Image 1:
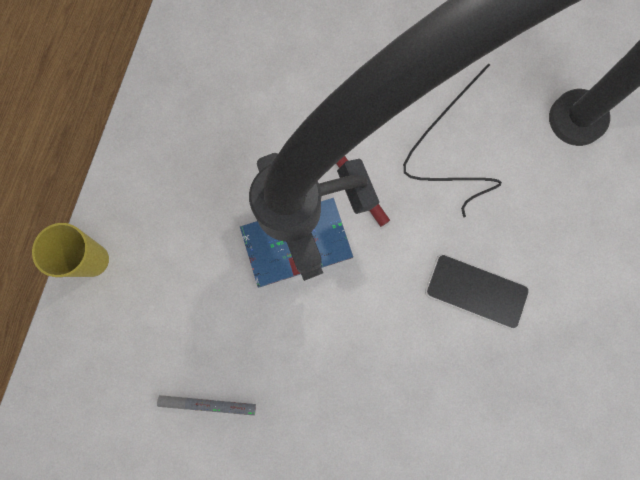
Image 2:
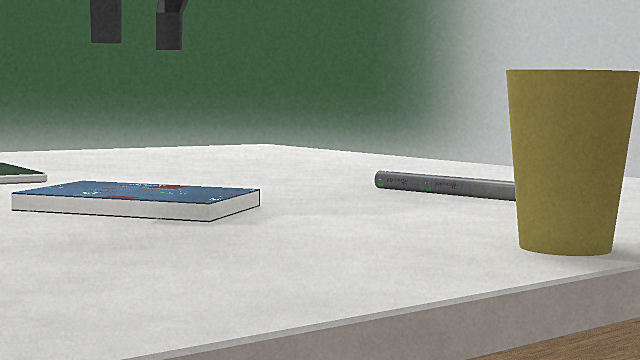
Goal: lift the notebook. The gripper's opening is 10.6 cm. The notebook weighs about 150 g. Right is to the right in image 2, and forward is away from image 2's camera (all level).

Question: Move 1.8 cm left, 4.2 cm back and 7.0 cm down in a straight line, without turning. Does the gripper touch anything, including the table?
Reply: No
